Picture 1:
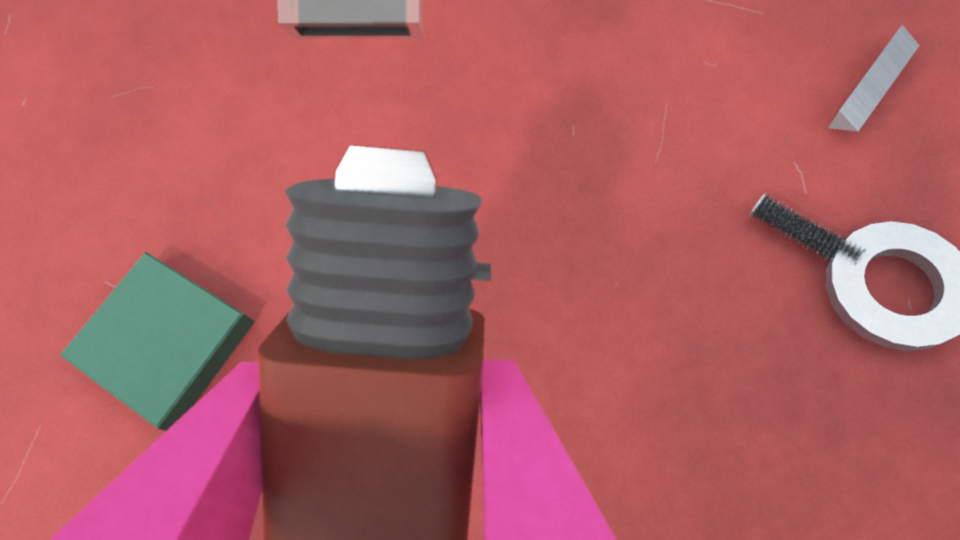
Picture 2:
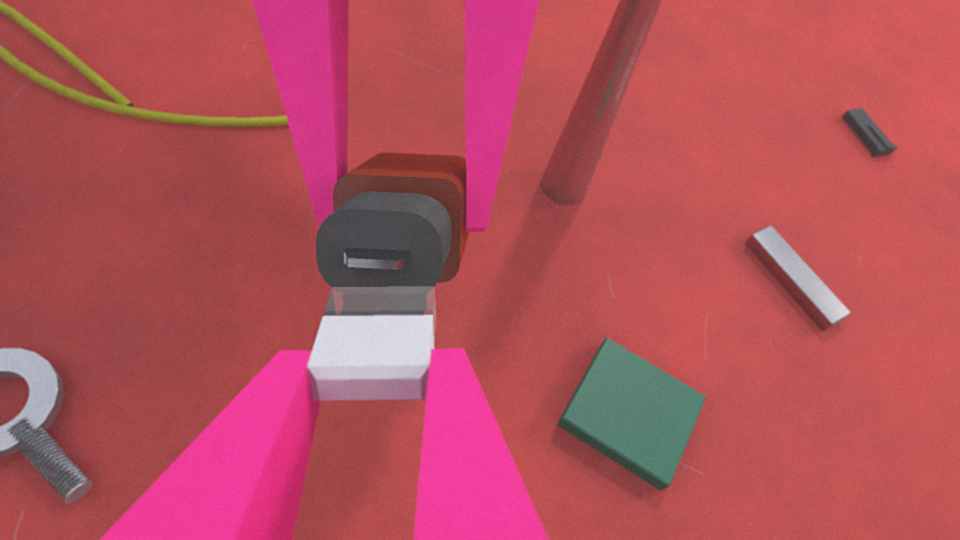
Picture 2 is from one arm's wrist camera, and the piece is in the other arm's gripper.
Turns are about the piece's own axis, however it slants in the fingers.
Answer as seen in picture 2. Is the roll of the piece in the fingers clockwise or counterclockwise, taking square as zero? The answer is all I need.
clockwise
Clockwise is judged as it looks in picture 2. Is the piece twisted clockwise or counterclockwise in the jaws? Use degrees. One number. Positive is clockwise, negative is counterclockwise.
2
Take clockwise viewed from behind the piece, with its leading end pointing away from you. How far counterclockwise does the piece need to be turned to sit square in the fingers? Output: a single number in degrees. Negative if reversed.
-2
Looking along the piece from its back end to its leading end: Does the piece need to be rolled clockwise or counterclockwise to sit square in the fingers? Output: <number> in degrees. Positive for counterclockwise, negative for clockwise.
-2
